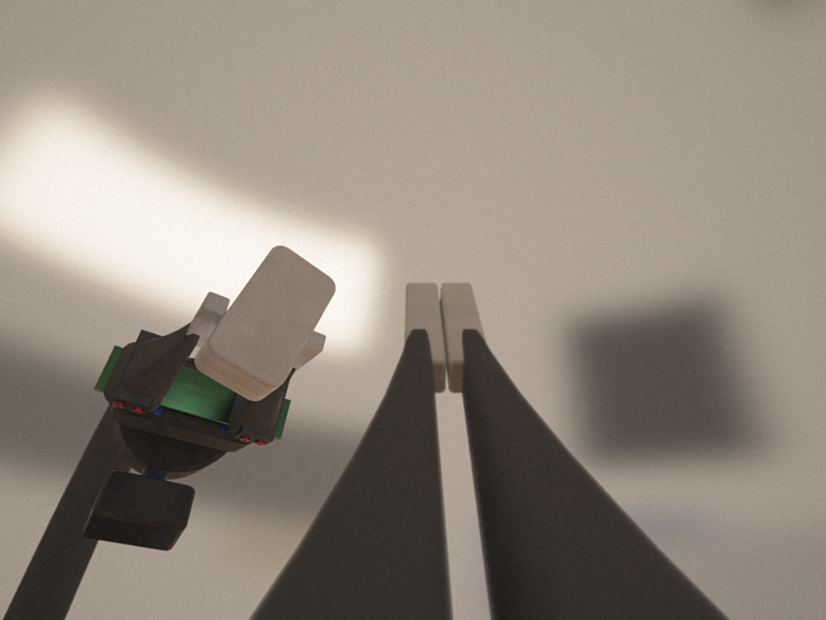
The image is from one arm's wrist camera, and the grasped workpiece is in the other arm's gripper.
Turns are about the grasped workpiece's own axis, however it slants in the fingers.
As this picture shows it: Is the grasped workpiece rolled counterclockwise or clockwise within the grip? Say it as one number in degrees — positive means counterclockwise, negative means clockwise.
-14

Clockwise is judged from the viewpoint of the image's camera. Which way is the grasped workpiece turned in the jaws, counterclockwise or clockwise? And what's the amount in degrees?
Clockwise, 14°

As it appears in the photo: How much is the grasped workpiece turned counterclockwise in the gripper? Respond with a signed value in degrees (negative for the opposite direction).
-14

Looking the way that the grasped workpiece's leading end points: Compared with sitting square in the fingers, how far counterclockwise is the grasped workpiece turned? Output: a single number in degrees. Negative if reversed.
14

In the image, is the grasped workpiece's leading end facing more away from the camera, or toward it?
Toward
